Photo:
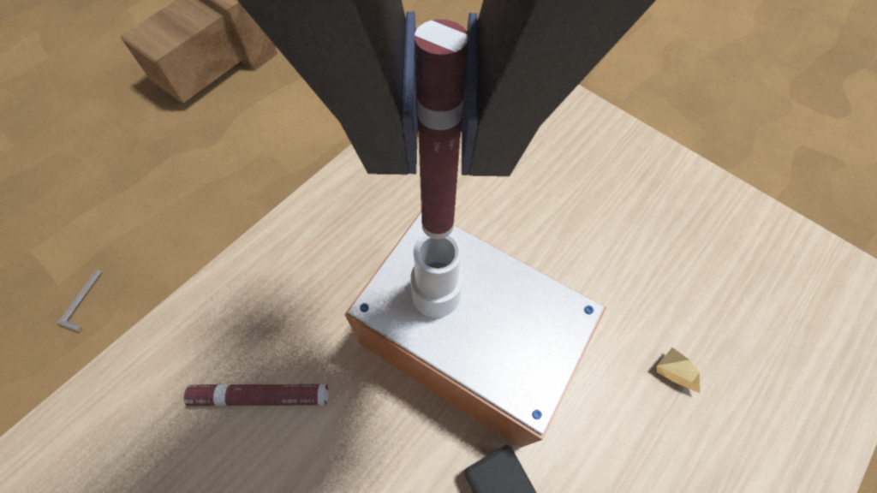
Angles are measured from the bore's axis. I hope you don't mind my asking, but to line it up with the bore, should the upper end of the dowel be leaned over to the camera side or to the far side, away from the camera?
Camera side
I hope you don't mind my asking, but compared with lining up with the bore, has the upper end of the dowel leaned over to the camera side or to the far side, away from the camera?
Far side
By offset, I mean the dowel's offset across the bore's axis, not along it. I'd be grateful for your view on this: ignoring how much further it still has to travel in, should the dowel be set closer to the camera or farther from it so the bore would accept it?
farther
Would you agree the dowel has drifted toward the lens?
Yes
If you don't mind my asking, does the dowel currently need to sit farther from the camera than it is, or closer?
farther
